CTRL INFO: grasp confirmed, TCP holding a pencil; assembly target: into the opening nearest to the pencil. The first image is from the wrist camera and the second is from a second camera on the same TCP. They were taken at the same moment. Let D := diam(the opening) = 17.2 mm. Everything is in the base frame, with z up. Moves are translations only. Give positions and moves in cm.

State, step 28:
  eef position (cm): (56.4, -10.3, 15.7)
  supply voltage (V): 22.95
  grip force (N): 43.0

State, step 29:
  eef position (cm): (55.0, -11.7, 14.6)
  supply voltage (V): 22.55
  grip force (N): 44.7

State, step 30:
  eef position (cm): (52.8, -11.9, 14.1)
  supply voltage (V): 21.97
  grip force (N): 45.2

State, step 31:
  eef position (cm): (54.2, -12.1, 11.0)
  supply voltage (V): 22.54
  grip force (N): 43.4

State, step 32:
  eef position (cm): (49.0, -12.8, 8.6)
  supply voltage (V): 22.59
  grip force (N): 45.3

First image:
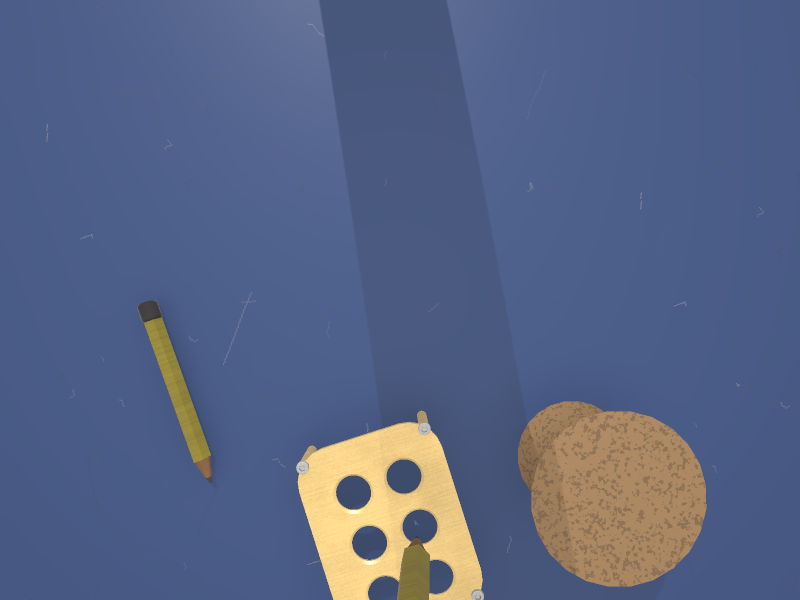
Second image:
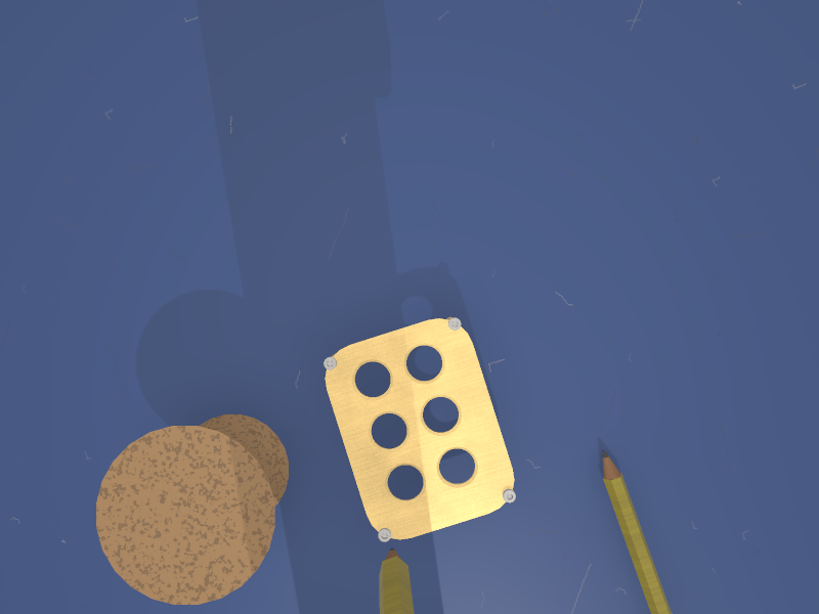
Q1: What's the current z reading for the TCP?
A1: 8.6 cm

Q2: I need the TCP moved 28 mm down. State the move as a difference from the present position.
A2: (0.0, 0.0, -2.8)
